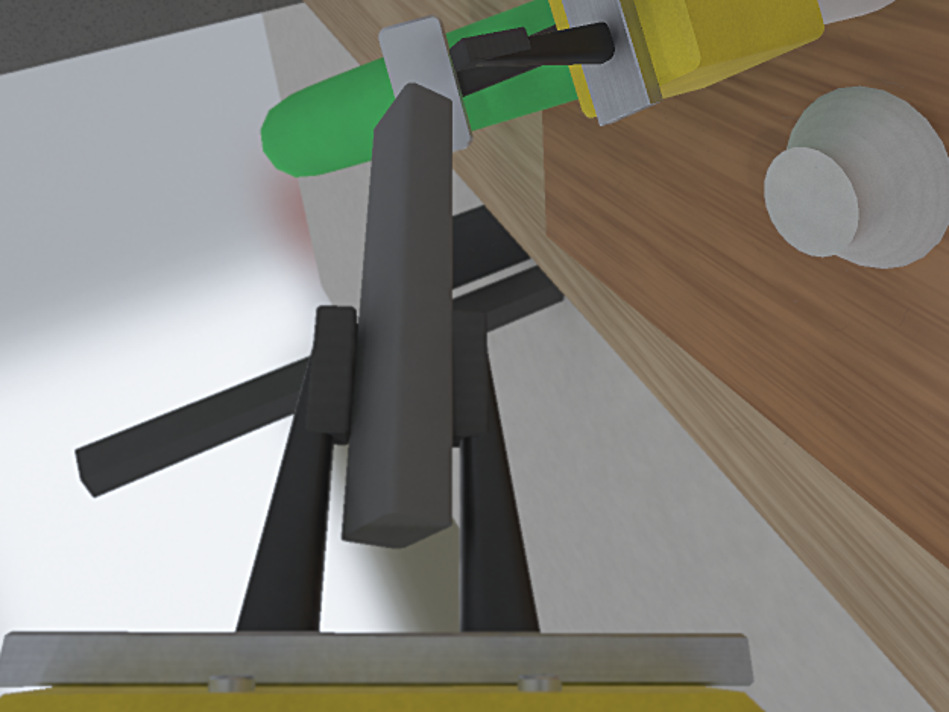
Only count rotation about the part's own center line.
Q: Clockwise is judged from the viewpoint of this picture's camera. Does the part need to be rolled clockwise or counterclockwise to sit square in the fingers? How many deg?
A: 27° counterclockwise
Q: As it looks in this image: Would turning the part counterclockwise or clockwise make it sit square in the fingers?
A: counterclockwise
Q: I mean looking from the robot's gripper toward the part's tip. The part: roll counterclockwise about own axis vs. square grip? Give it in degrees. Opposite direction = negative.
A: -27
